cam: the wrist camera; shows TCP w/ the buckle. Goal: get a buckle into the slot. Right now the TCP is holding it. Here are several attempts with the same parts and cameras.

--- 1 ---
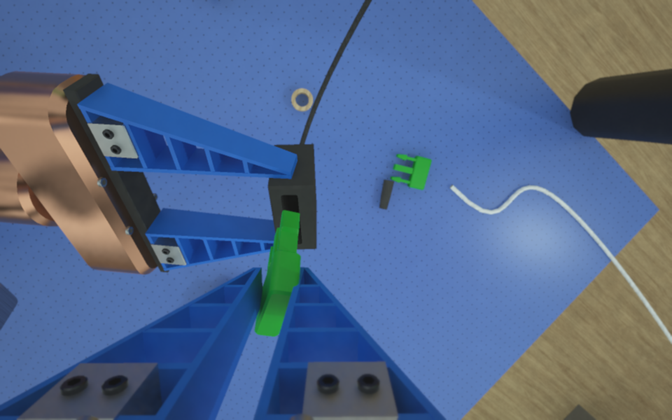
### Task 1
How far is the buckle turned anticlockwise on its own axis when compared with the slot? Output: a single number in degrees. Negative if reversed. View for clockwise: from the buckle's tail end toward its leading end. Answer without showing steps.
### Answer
-18
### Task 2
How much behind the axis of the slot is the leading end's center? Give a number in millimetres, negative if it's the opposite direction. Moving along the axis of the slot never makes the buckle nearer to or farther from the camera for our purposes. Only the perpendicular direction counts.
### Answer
-4.8
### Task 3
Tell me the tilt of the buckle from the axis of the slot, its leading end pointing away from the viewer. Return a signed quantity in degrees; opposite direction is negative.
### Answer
-5
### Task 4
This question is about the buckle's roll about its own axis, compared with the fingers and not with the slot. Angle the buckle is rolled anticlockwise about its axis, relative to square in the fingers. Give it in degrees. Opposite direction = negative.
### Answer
-18
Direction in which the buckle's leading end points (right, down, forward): [-0.01, -0.74, 0.67]

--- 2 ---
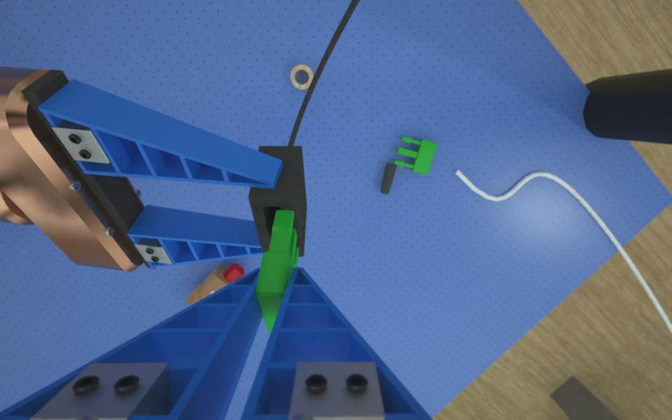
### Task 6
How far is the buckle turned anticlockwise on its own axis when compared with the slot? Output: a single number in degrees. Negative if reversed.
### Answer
0
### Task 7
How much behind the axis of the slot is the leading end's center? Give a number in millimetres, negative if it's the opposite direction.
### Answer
-3.6
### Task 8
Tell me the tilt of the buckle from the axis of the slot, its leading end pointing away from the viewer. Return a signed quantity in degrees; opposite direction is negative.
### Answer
-1
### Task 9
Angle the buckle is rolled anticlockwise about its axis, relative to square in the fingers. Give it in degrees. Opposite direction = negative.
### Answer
0
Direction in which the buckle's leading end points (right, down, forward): [0.03, -0.76, 0.65]

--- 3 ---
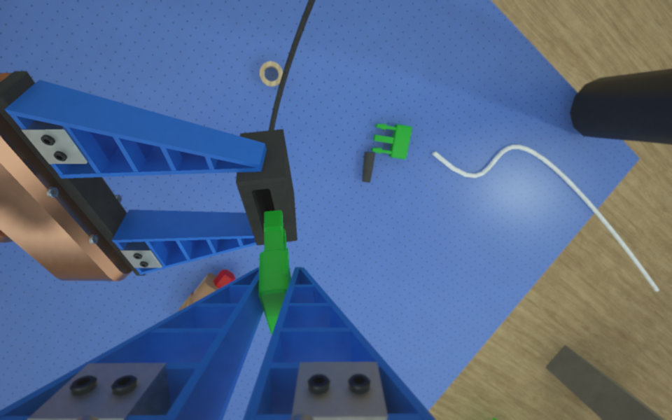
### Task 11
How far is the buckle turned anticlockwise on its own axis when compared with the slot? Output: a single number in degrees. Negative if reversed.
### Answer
-2
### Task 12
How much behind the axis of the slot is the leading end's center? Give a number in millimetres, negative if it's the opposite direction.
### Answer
3.9
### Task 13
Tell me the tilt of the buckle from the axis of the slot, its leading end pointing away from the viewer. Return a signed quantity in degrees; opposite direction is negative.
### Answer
0
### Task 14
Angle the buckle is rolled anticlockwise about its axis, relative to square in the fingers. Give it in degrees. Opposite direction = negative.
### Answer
0
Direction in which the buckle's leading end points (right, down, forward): [-0.13, -0.73, 0.67]

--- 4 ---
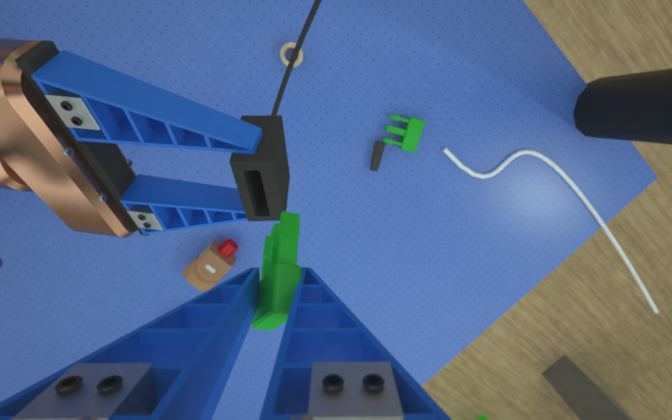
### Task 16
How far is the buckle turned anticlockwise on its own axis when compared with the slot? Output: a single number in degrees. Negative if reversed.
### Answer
-23
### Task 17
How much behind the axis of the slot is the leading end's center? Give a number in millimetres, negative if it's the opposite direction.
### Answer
-10.1
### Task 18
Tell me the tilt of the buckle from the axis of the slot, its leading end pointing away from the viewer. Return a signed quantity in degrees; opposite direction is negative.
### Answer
-12
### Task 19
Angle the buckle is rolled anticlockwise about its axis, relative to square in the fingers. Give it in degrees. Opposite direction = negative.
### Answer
-23
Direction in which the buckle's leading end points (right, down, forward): [0.01, -0.89, 0.46]

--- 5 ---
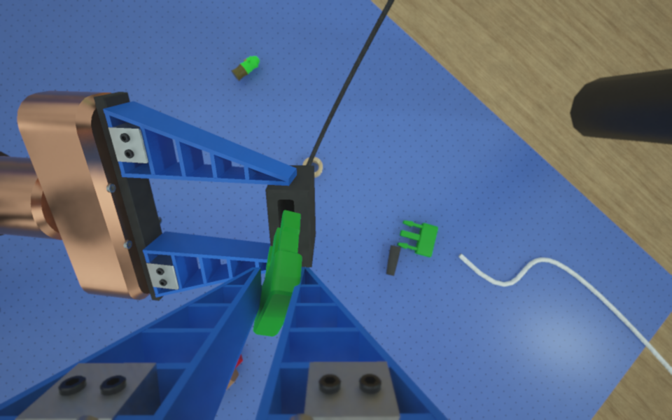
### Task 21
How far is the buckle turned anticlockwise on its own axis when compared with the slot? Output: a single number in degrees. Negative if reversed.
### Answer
-20
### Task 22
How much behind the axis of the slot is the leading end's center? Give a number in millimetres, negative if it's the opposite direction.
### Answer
-5.5
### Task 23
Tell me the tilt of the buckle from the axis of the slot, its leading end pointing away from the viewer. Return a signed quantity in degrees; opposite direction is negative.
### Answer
-20
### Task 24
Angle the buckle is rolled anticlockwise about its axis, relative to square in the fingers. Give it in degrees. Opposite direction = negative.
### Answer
-20
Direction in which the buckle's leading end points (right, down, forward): [-0.01, -0.74, 0.67]

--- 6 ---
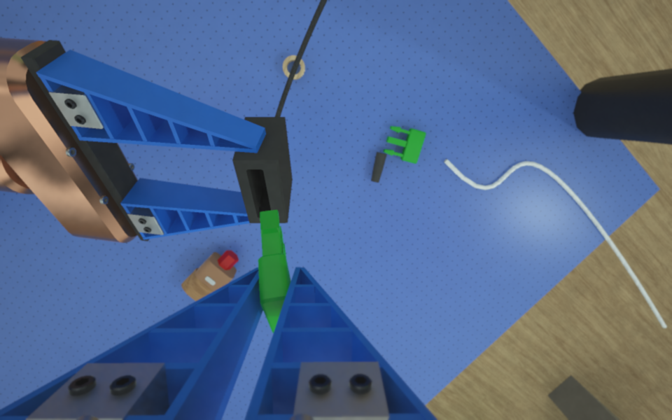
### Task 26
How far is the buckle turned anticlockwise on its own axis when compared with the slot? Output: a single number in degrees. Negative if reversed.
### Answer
0
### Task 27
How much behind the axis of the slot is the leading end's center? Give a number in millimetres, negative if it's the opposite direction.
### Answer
-2.8
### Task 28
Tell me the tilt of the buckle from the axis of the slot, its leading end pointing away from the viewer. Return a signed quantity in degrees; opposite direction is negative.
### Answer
-4
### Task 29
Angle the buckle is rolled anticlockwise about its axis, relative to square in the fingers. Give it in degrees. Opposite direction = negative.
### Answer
-1
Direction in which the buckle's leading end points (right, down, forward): [-0.17, -0.80, 0.58]

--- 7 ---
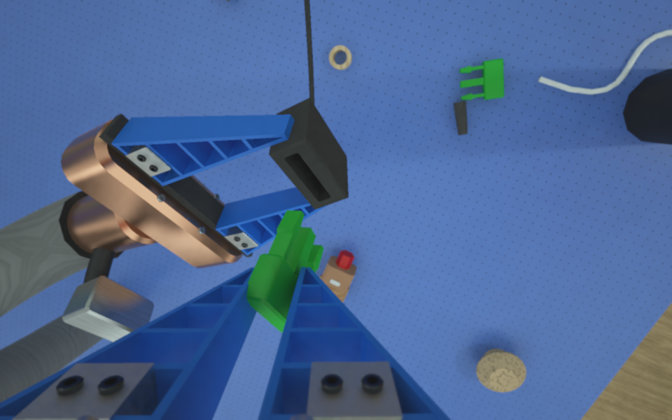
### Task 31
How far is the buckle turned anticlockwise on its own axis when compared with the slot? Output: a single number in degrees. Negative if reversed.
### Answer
-12
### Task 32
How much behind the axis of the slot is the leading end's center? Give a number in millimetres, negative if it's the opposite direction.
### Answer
2.1
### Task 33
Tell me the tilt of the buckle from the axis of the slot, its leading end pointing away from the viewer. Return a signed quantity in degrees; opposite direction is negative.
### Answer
-10
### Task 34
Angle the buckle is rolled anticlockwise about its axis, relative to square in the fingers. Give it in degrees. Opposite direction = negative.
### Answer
17
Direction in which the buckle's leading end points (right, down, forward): [0.27, -0.80, 0.53]

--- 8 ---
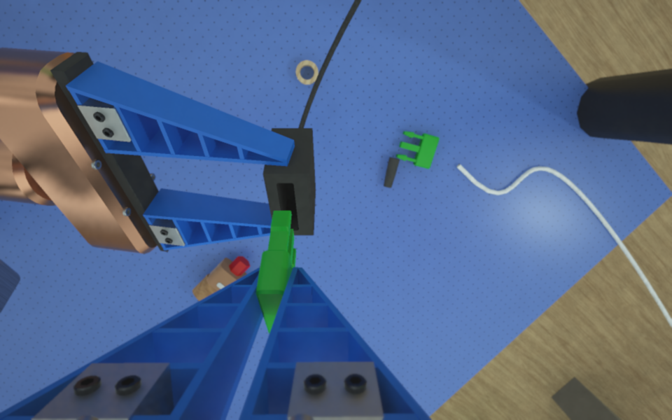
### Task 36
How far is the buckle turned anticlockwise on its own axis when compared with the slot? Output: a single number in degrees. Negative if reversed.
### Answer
0
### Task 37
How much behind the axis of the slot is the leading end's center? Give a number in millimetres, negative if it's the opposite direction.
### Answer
0.0
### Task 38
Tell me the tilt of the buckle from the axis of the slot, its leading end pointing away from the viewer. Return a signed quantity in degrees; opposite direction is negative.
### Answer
0
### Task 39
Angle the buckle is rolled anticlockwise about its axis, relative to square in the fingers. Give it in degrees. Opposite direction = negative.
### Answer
0
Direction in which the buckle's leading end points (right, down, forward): [-0.01, -0.74, 0.67]
